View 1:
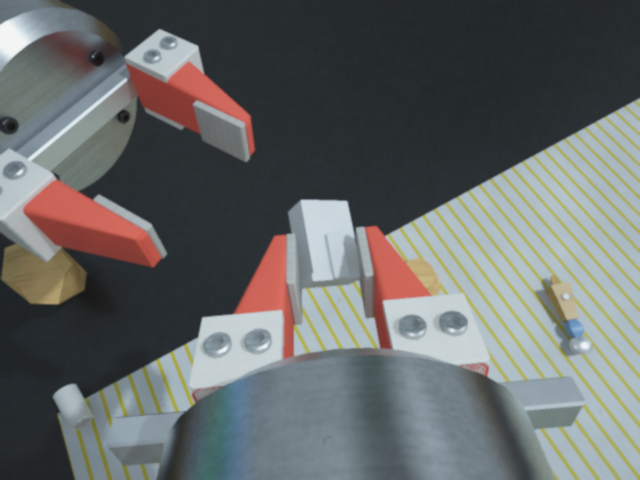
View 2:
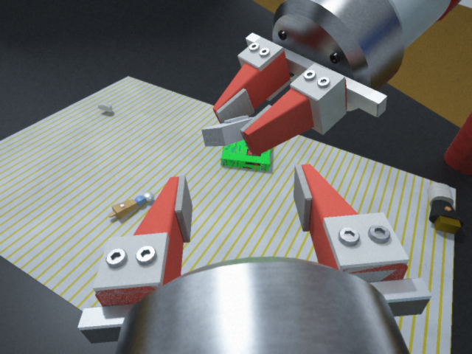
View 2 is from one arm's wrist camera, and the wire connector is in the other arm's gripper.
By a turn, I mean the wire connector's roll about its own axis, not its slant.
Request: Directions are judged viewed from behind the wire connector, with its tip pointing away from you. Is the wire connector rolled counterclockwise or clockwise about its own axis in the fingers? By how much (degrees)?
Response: clockwise, 30°
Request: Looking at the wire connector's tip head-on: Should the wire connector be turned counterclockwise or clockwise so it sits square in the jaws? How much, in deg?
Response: clockwise, 30°
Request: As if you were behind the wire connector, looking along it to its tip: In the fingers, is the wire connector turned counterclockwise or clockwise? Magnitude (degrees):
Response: clockwise, 30°
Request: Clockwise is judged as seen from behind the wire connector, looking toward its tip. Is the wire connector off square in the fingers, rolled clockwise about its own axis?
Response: yes
